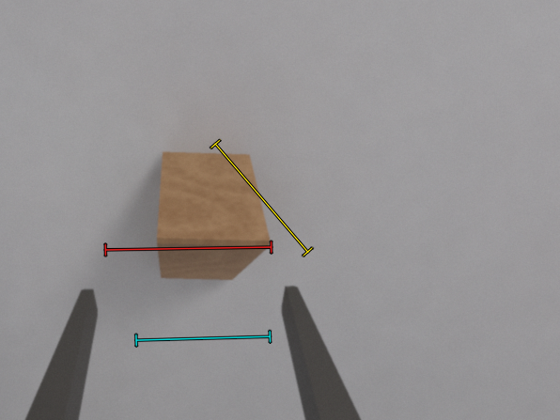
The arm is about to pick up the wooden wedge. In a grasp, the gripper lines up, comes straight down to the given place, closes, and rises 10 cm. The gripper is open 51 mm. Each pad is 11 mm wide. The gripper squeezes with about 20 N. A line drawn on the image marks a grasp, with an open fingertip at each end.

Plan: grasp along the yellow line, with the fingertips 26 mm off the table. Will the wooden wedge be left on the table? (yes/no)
yes
